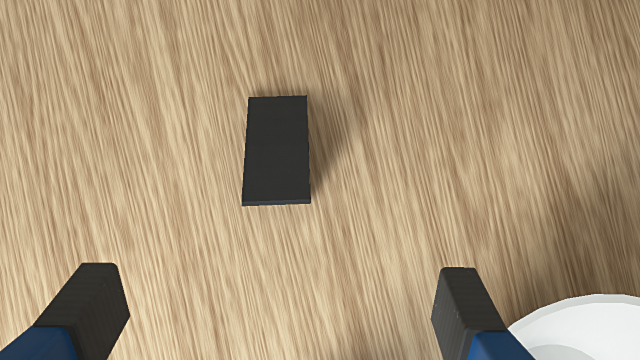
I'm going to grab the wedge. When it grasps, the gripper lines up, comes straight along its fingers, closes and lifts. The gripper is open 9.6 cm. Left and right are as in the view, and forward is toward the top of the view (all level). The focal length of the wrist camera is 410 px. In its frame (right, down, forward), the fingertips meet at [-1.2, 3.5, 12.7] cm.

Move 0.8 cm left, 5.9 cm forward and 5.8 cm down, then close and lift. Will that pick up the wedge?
No

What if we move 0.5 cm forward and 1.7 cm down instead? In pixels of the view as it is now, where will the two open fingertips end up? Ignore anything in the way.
[147, 265] and [420, 268]

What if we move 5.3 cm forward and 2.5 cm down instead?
[158, 131] and [413, 136]
